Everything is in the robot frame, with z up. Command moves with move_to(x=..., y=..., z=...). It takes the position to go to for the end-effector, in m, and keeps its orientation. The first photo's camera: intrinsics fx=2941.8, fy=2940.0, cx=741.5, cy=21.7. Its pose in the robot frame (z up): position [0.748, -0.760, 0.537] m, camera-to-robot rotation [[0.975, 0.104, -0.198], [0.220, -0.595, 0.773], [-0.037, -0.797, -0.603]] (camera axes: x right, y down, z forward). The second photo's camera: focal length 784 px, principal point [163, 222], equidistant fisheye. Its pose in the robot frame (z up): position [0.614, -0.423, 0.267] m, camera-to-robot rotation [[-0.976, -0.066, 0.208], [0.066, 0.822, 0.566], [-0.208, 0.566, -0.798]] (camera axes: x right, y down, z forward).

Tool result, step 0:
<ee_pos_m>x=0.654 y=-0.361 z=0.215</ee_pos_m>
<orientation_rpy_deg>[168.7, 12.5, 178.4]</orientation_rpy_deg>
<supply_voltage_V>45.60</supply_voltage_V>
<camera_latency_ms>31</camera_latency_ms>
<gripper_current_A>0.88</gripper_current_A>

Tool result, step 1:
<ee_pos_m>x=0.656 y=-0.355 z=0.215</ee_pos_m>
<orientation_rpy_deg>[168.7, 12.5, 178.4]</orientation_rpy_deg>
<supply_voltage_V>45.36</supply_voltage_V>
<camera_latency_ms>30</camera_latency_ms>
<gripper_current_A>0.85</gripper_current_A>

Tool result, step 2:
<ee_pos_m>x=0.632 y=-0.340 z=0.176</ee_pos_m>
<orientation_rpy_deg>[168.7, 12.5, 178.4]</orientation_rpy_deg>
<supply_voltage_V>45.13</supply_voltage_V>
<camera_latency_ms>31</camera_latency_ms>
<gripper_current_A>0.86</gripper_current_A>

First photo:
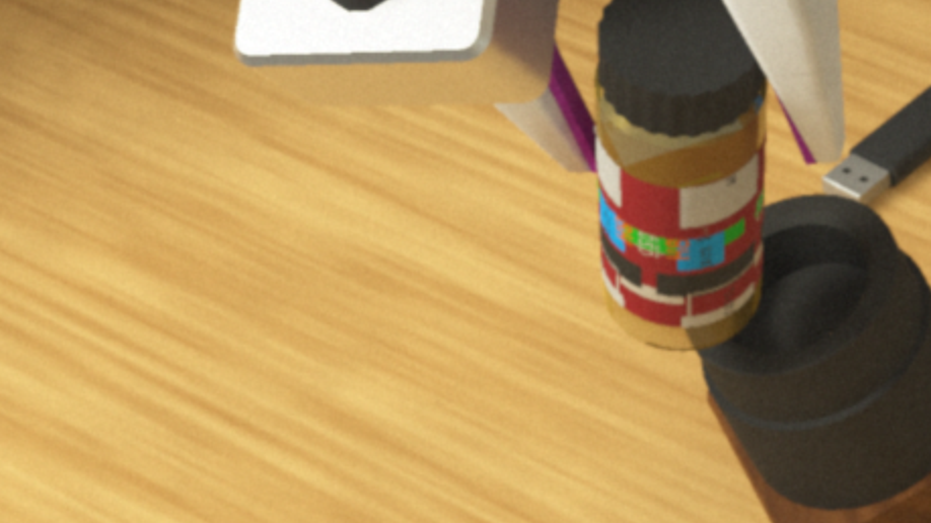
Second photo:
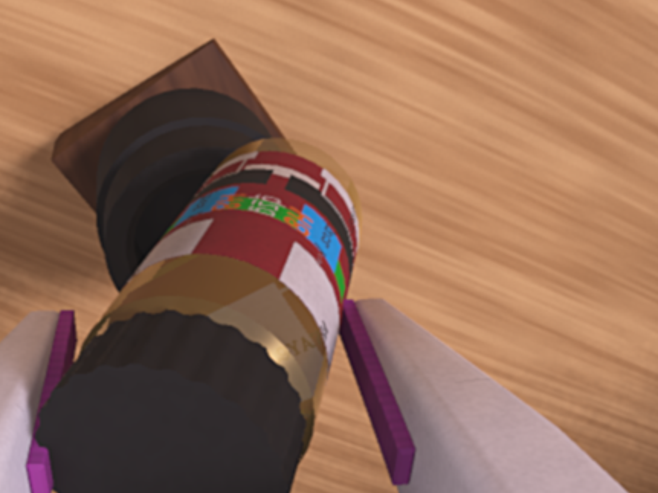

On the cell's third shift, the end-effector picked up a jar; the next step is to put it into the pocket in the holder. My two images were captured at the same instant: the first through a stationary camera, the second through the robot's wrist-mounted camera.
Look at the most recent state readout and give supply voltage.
45.13 V
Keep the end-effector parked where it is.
move_to(x=0.632, y=-0.340, z=0.176)
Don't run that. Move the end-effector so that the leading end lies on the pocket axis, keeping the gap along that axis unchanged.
move_to(x=0.645, y=-0.325, z=0.183)
